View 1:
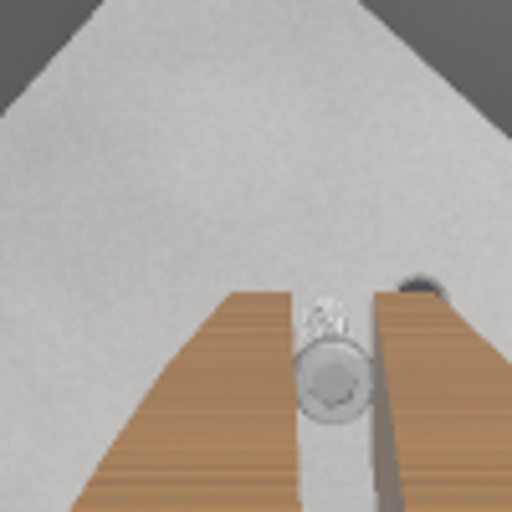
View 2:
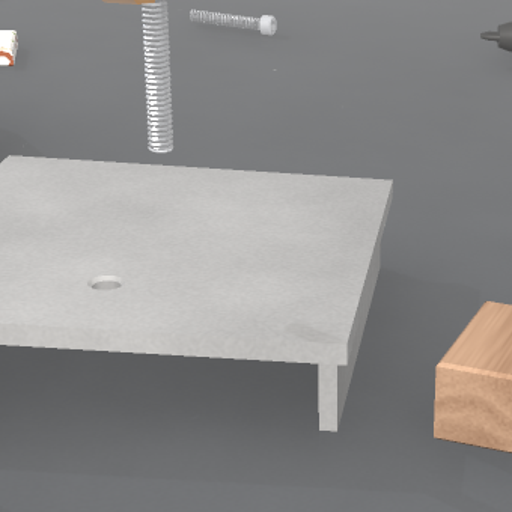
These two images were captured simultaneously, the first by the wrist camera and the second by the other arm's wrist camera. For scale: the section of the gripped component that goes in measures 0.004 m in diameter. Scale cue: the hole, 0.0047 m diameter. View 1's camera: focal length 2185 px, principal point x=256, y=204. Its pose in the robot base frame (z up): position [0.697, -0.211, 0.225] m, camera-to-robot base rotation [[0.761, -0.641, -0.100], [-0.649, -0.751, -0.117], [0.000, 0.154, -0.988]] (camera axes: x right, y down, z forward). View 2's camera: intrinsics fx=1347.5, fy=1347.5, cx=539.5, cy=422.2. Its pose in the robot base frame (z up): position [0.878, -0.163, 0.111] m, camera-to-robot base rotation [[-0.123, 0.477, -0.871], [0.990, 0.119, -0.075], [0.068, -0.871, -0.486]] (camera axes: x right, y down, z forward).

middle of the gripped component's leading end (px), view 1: x=324, y=319
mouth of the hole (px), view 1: x=418, y=304
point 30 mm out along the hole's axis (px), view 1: x=445, y=377
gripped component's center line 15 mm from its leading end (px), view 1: x=328, y=350
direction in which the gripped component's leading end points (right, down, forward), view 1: [0.01, -0.12, 0.99]
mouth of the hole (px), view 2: x=106, y=282
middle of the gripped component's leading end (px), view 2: x=160, y=149
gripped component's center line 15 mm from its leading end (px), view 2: x=156, y=56
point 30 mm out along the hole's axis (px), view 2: x=89, y=103
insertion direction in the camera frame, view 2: [-0.07, 0.87, 0.49]
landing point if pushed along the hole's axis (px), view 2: x=169, y=276
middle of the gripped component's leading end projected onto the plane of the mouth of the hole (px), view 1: x=317, y=271
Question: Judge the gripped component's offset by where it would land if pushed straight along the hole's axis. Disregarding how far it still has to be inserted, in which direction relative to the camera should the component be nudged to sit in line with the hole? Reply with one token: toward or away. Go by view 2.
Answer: toward
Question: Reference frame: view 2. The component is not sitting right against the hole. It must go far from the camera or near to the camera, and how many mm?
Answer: Near to the camera, by 1 mm.
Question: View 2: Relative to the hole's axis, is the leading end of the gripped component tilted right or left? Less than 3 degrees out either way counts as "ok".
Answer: ok
